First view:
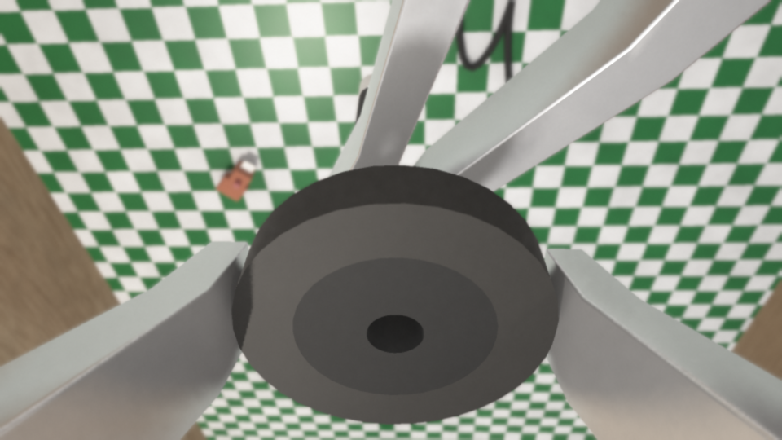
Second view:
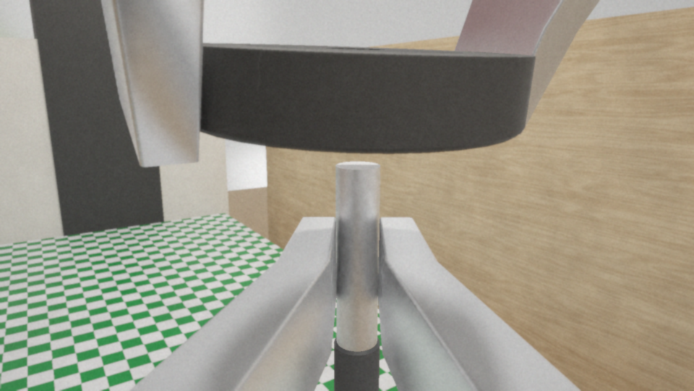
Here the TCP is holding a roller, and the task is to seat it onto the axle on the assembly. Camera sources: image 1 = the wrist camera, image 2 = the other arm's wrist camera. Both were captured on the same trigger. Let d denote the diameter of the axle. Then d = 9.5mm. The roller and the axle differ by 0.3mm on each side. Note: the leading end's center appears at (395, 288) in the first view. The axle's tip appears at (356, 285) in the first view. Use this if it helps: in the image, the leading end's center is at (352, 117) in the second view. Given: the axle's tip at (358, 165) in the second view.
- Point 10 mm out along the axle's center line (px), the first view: (352, 321)
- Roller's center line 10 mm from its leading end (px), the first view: (395, 328)
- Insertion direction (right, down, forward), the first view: [0.02, -0.67, 0.75]
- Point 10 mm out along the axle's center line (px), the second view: (358, 118)
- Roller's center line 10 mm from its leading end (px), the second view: (355, 57)
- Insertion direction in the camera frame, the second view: [0.00, 0.97, 0.24]
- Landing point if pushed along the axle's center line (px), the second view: (352, 180)
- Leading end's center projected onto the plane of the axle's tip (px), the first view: (396, 247)

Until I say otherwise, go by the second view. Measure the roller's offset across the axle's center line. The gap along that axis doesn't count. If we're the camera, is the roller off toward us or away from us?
toward us

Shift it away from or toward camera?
Away

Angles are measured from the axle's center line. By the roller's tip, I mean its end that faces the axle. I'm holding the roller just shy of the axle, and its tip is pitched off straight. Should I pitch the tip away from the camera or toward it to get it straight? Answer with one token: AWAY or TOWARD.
TOWARD

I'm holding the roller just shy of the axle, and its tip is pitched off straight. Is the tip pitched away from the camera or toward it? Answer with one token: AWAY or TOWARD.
AWAY

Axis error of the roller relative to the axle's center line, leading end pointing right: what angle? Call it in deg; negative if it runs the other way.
-1.8

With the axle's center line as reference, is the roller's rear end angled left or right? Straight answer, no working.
Right

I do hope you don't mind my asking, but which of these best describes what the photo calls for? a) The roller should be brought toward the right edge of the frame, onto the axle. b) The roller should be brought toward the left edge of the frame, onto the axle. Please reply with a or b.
a
